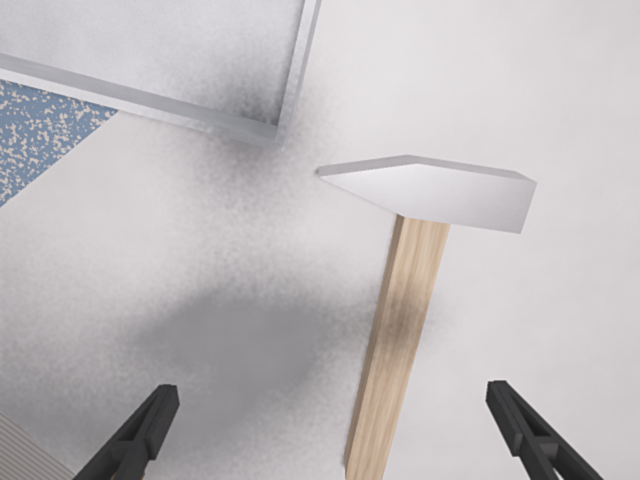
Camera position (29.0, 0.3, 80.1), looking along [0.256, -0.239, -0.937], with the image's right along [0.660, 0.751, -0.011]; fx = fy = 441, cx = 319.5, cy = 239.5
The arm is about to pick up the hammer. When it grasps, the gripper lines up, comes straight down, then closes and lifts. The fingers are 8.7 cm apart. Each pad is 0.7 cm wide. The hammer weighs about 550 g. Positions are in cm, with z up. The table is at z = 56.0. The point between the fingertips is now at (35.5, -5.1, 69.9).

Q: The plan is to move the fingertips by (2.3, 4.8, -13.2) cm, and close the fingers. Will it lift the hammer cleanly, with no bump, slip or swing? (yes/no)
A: no

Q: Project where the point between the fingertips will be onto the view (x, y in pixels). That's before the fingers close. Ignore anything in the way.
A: (420, 210)

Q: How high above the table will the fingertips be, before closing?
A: 0.7 cm
